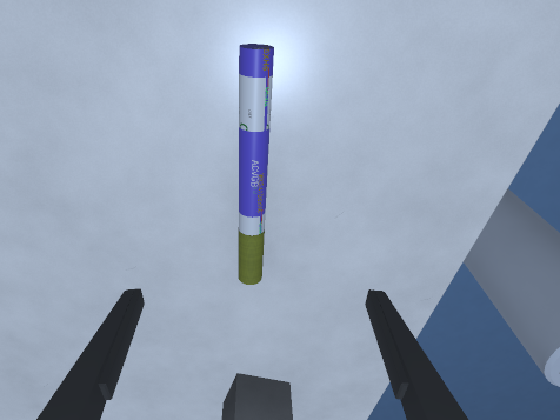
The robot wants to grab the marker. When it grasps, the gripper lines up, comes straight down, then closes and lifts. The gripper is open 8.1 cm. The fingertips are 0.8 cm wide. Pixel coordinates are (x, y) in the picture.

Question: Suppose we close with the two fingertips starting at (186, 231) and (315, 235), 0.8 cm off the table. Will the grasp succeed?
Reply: Yes.
